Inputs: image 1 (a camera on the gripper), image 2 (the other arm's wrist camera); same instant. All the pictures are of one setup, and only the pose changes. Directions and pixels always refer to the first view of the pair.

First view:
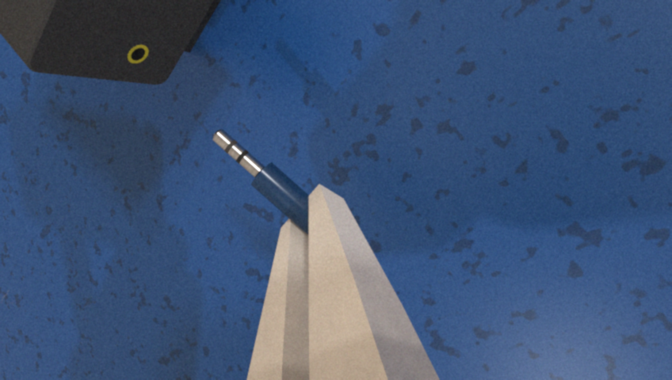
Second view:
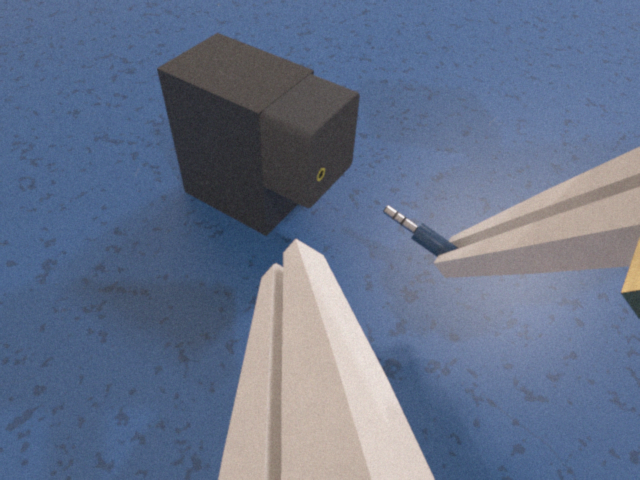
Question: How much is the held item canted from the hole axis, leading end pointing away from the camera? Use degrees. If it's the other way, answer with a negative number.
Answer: -12

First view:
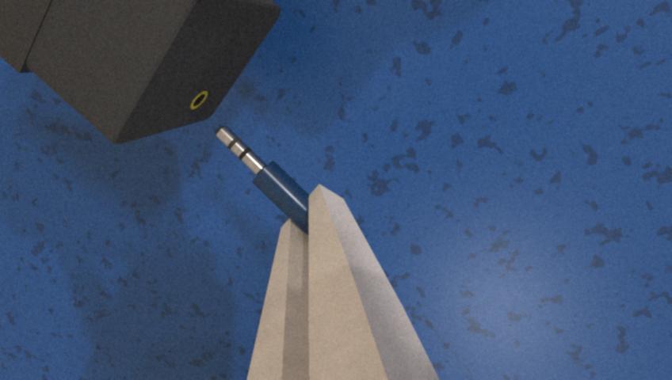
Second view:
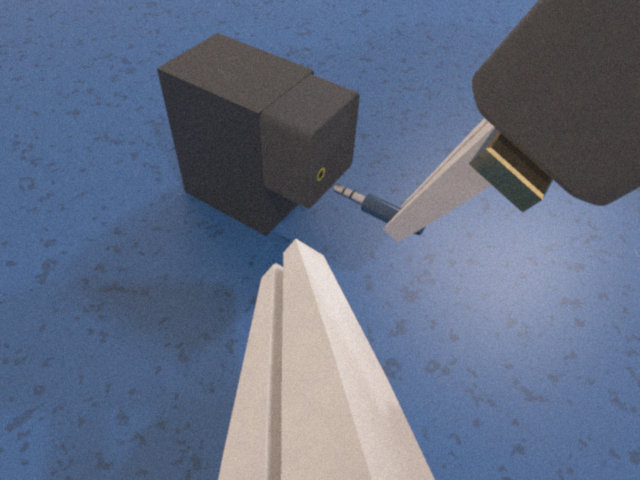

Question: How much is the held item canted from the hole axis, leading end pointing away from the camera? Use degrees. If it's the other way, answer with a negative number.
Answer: 0

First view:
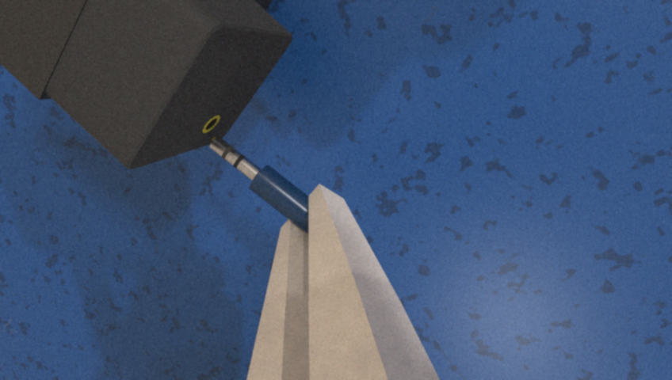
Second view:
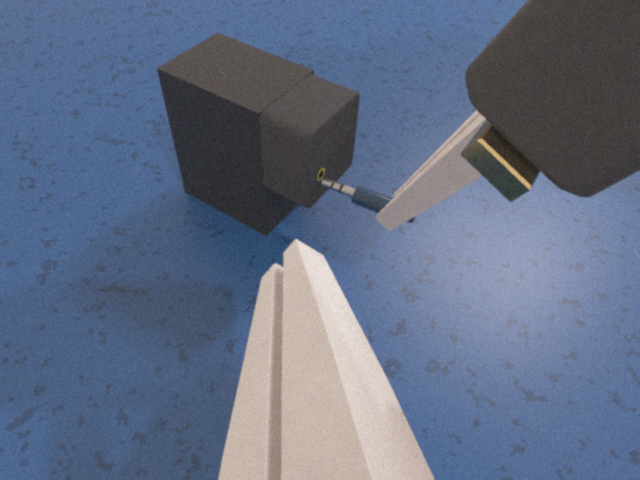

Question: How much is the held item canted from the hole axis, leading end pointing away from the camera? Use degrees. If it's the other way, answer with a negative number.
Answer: 2

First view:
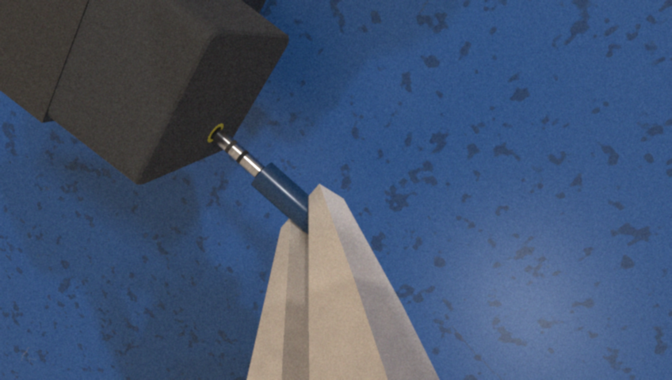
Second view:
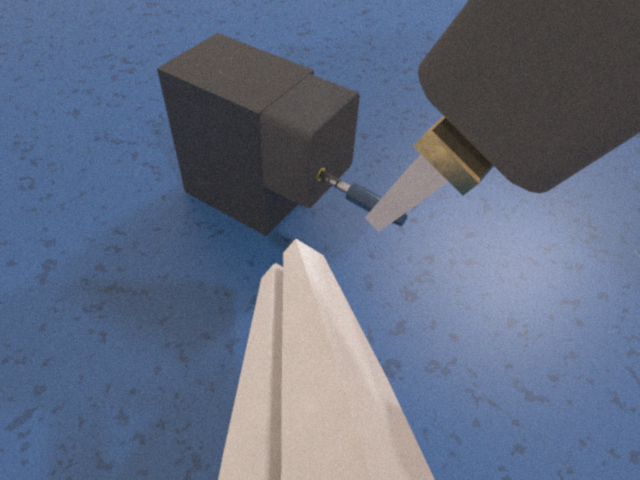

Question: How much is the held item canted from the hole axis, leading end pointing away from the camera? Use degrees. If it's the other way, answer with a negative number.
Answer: -2
